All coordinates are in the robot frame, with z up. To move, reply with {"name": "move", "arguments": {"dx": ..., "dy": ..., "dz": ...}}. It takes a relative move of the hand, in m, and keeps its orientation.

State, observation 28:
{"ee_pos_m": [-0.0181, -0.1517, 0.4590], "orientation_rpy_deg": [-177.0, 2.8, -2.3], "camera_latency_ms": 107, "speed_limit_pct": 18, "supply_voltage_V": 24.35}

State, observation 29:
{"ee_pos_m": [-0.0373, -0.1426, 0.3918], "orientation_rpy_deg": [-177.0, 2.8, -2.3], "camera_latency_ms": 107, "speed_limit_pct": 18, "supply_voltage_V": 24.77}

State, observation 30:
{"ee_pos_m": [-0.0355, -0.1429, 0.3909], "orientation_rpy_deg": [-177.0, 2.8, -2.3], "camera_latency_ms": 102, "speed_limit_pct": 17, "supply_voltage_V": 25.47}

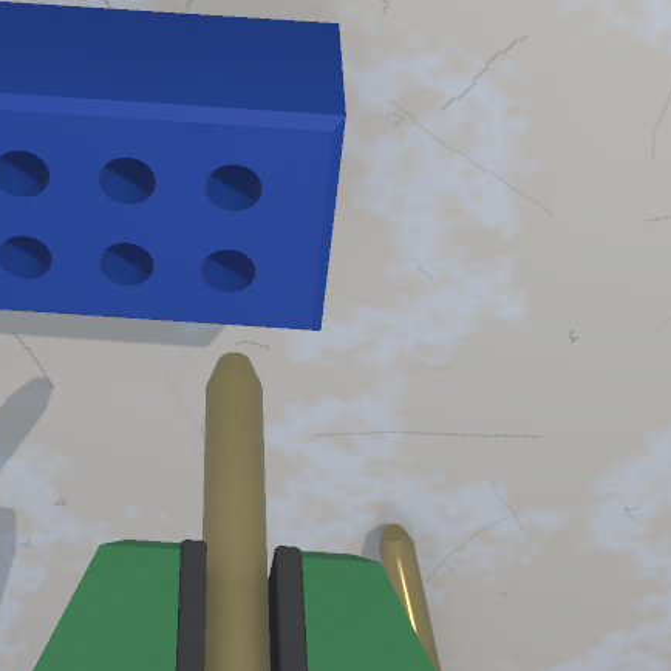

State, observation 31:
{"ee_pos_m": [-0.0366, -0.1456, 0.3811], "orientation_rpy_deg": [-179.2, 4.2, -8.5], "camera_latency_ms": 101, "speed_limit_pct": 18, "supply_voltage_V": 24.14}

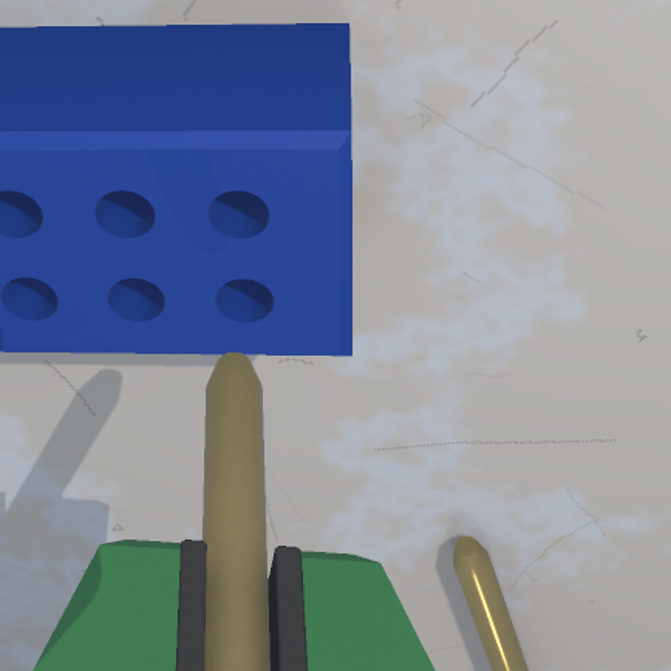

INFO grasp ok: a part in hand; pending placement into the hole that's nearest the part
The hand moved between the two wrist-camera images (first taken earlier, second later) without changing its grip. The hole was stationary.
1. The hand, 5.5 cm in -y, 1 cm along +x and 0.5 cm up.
{"name": "move", "arguments": {"dx": 0.0100, "dy": -0.0550, "dz": 0.0050}}
